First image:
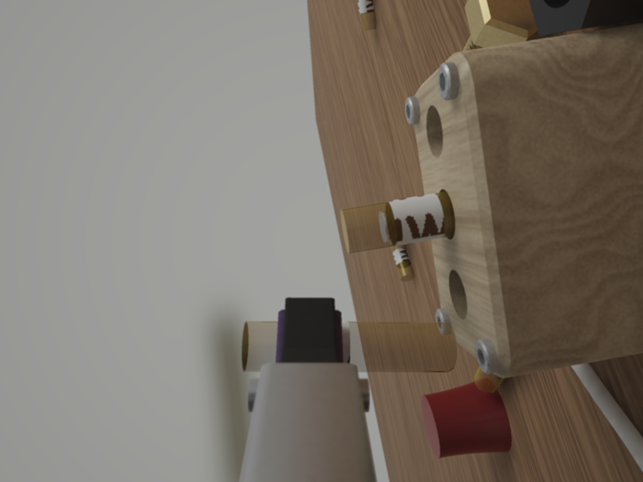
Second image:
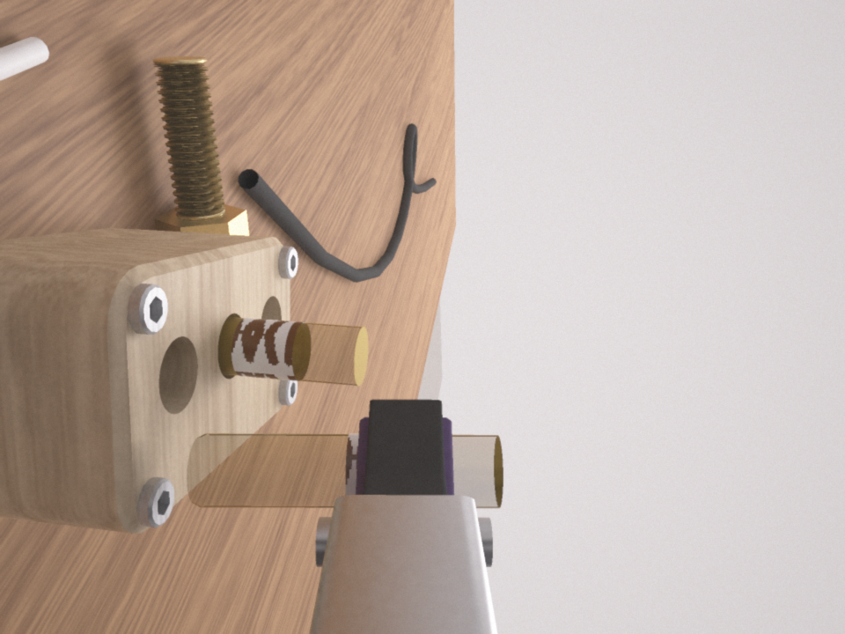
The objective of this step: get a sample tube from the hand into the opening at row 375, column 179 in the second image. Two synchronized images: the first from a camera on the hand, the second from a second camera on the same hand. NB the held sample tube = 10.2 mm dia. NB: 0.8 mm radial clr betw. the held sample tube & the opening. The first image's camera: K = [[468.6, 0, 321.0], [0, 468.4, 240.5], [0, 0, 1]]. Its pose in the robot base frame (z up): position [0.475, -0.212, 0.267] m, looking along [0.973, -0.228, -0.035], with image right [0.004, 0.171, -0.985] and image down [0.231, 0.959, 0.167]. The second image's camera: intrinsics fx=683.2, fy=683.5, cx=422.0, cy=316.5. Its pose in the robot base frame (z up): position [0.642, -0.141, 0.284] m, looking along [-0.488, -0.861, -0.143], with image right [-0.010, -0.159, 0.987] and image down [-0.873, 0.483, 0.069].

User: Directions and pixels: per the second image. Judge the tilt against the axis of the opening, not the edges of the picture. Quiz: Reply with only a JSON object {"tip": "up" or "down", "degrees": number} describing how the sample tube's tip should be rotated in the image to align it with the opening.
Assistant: {"tip": "up", "degrees": 5}

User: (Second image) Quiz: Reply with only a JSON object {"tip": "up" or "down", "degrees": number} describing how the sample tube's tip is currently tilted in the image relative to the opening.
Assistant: {"tip": "down", "degrees": 5}

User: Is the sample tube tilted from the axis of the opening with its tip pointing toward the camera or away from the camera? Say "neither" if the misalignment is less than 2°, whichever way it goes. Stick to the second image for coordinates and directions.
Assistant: Toward

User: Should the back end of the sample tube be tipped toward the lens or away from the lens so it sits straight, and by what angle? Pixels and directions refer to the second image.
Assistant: Toward the lens, 9°

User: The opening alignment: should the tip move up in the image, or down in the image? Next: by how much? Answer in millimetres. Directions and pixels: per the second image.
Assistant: Up, 13.3 mm

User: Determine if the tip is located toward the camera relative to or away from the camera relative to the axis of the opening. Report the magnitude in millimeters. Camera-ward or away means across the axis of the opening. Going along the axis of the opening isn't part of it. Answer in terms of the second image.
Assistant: Toward, 3.2 mm

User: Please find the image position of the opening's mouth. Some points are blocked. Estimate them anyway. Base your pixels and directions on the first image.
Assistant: (457, 294)

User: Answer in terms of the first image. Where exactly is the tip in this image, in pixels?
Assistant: (450, 347)

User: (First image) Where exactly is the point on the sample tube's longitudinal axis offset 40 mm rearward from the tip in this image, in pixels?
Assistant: (258, 346)

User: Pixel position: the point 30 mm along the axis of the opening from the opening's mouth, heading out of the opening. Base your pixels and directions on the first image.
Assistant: (330, 316)

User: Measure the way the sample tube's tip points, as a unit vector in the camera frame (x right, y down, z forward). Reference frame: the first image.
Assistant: [1.00, 0.01, 0.02]

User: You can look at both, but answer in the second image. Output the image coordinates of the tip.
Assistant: (197, 470)

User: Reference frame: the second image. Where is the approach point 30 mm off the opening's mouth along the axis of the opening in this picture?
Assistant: (373, 392)

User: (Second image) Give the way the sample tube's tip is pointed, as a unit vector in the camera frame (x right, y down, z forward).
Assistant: [-1.00, -0.01, -0.02]

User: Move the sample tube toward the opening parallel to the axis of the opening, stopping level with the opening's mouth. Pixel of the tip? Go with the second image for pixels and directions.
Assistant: (154, 465)

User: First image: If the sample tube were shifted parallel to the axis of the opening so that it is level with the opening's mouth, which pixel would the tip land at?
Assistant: (480, 341)
